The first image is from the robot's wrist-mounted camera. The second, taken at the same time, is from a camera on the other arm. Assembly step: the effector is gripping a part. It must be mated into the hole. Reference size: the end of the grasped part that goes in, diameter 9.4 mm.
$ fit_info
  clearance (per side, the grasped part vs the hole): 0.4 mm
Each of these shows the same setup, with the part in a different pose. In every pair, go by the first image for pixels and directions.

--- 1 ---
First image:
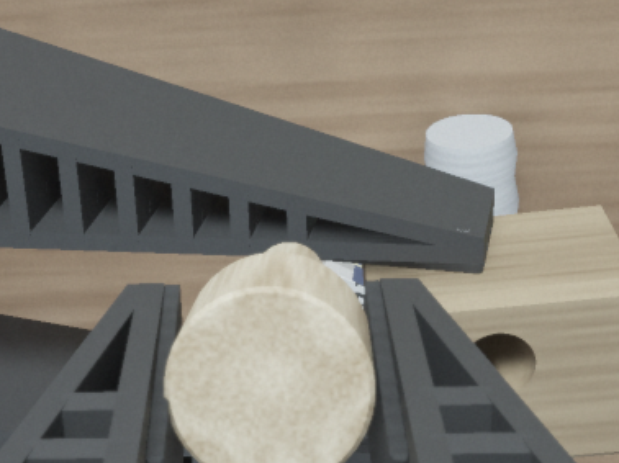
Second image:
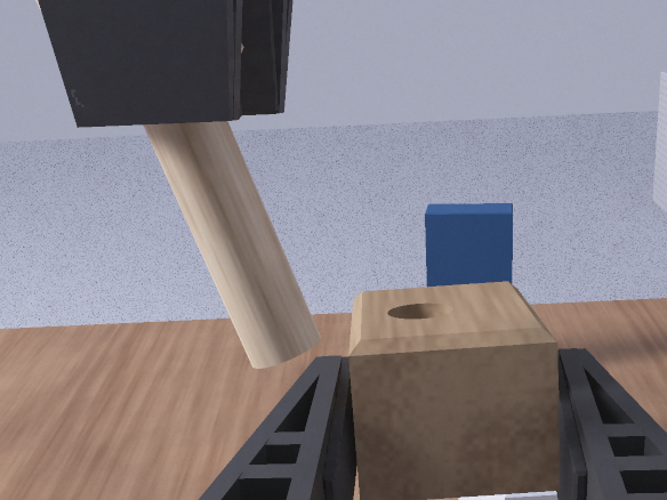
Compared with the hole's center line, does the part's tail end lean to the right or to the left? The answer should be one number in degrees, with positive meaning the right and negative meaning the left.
0
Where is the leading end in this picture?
(289, 277)
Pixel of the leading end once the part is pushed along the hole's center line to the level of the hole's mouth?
(289, 268)

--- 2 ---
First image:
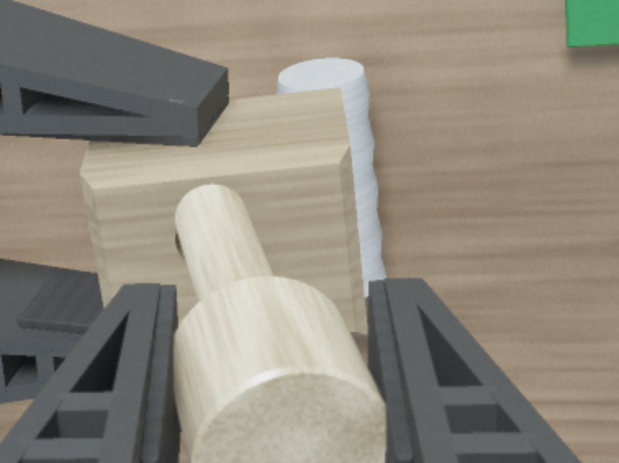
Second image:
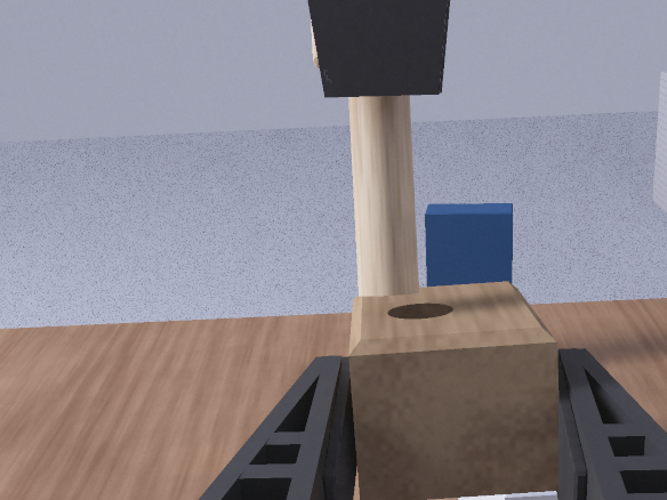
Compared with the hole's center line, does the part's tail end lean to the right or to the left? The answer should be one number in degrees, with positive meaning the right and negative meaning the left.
10
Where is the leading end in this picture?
(210, 217)
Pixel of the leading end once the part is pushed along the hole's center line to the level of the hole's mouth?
(211, 208)

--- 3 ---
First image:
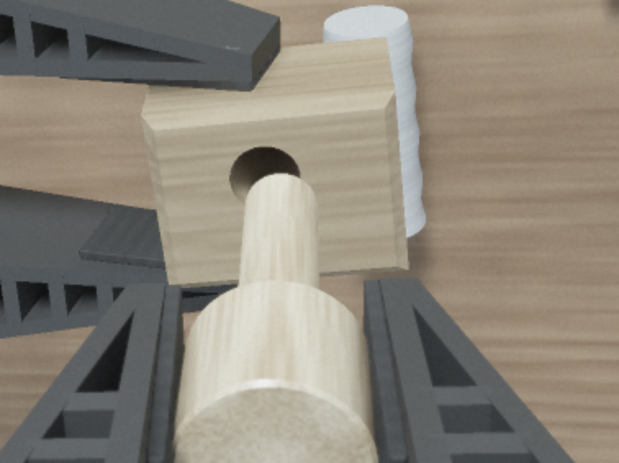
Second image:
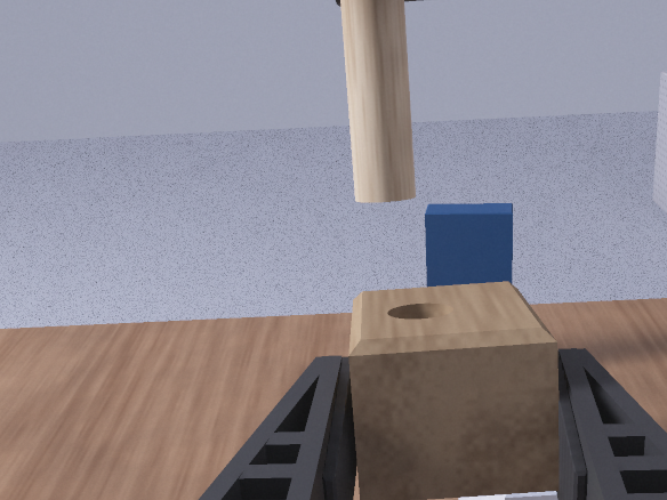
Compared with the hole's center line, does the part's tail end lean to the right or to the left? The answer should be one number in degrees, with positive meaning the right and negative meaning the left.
0
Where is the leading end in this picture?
(281, 206)
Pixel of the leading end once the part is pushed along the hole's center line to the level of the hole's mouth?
(283, 150)

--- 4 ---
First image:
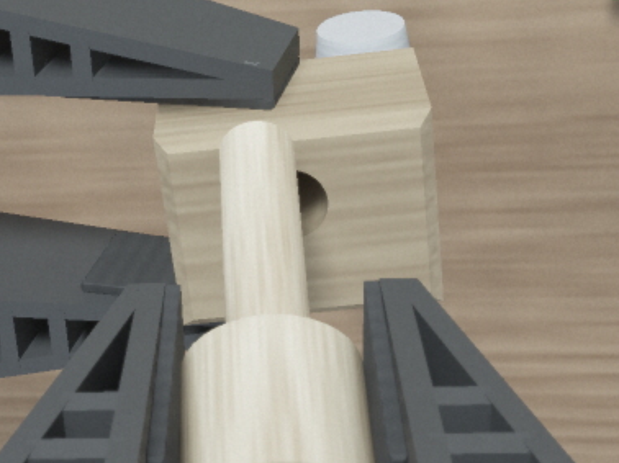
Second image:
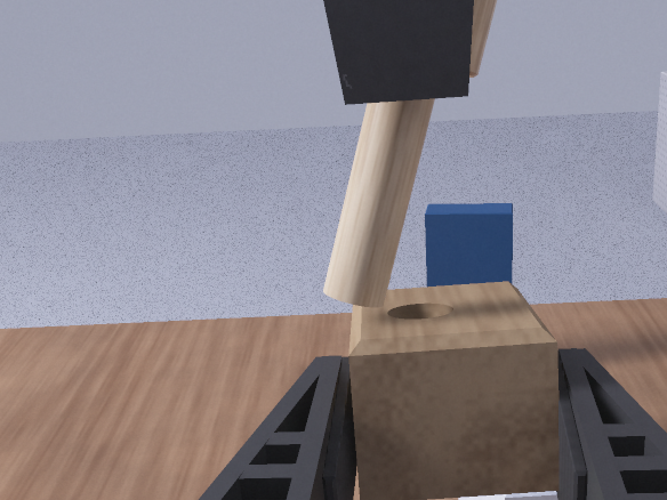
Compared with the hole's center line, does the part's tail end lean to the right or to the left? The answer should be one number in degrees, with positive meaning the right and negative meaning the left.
2
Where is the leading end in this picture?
(256, 149)
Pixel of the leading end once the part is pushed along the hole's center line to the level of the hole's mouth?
(256, 138)
